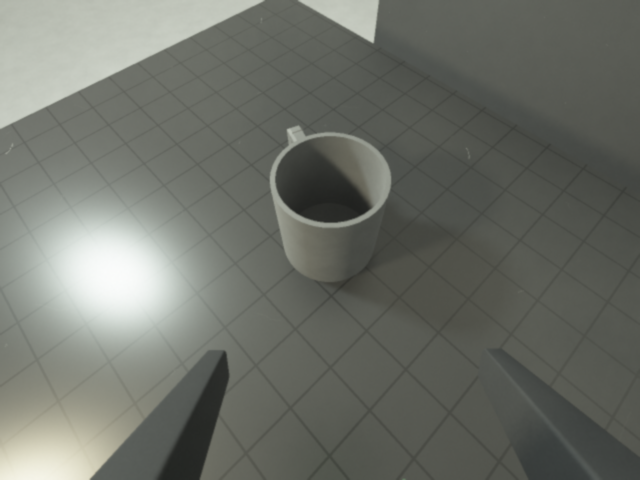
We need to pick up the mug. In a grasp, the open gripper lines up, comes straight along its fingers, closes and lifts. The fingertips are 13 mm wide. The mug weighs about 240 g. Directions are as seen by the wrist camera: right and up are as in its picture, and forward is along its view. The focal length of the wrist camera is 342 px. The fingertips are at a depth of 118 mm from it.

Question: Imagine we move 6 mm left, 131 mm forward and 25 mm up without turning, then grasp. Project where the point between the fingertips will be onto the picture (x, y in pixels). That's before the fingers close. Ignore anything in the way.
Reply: (328, 263)

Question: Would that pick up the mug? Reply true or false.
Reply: false

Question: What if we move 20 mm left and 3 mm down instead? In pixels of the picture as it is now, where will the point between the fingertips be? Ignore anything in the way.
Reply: (295, 373)

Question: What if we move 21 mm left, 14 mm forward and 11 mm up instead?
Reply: (295, 320)

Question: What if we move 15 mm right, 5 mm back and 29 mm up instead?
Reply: (399, 279)
